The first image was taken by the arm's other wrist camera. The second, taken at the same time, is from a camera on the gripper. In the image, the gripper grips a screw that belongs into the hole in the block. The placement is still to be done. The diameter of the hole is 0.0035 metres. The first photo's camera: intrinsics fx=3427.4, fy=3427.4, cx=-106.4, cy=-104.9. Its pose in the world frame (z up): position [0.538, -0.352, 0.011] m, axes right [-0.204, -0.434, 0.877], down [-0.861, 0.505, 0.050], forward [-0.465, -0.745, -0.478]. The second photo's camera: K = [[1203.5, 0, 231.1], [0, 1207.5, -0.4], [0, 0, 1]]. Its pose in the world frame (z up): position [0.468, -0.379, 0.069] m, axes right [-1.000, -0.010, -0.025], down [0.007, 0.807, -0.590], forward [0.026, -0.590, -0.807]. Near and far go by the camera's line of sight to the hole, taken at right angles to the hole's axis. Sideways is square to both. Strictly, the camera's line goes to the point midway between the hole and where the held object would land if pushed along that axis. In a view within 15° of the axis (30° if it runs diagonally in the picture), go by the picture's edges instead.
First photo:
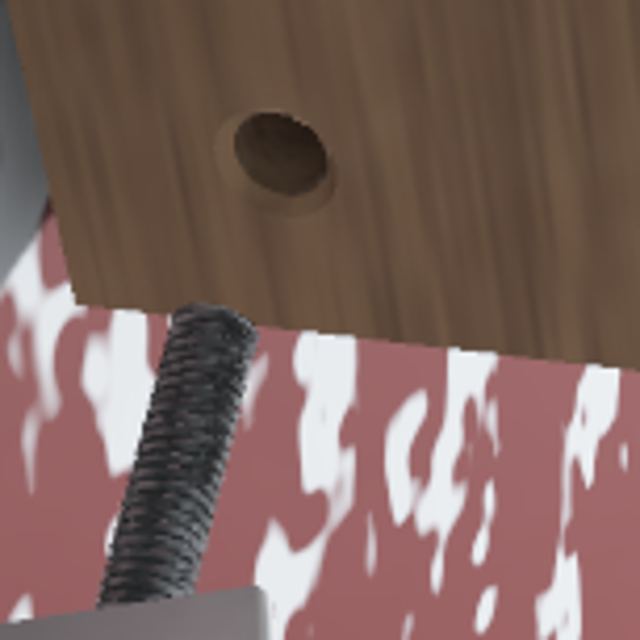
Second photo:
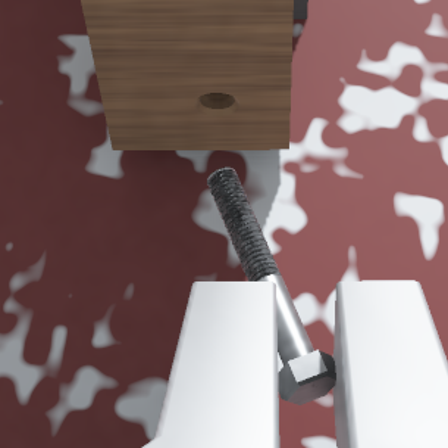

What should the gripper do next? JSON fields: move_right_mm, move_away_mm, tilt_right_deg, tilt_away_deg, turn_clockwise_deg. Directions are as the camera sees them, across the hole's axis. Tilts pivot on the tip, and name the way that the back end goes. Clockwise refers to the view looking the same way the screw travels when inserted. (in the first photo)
{"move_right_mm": -1.1, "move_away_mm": 0.1, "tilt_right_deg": -15, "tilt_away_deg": -16, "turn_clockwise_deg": 0}
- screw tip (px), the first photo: (216, 325)
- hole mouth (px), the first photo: (275, 163)
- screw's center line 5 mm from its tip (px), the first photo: (181, 459)
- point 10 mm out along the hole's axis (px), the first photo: (166, 337)
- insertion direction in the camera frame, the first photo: [0.43, -0.51, 0.75]
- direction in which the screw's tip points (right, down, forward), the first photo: [0.28, -0.78, 0.56]
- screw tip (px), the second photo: (220, 176)
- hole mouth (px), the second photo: (217, 104)
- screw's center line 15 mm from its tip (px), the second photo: (280, 315)
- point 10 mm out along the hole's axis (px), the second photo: (215, 196)
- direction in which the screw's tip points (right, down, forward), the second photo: [-0.35, -0.71, 0.61]
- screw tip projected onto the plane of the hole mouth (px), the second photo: (222, 99)
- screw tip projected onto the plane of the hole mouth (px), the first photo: (305, 178)

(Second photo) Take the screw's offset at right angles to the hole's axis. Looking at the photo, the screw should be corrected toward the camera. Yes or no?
No

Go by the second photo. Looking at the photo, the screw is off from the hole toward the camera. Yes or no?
Yes
